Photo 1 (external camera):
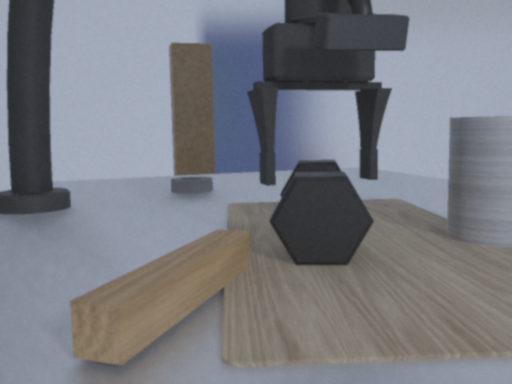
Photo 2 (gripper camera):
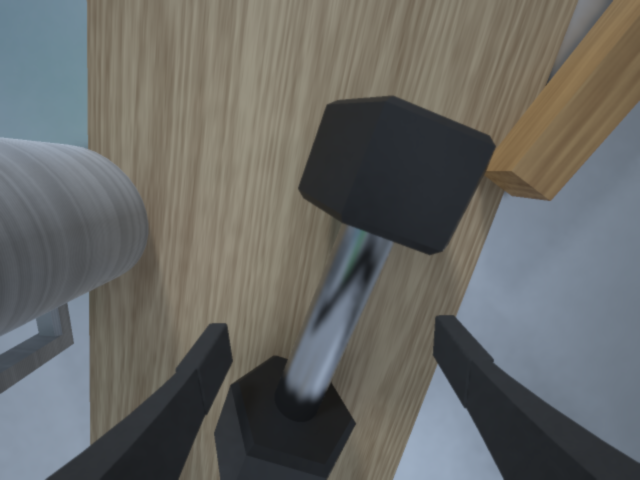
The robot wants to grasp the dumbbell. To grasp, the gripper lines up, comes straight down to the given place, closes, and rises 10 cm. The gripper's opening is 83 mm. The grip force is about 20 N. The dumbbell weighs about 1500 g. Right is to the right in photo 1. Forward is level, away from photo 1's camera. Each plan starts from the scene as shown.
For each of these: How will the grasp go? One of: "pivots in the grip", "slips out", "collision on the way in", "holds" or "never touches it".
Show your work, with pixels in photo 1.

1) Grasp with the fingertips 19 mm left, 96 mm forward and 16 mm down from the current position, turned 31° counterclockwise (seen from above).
Open fingertips: (262, 192) and (313, 184)
Their height above the table: 32 mm
Way in: clear.
The fingers overlap it by 22 mm from their tips.
They meet a corner or a slope.
That's too steep for friction to hold.
Answer: slips out

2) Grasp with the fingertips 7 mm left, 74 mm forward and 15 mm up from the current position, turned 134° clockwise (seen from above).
Open fingertips: (285, 161) and (318, 156)
Their height above the table: 63 mm
Way in: clear.
Between the pads: nothing. They close 2 mm short of it.
Answer: never touches it
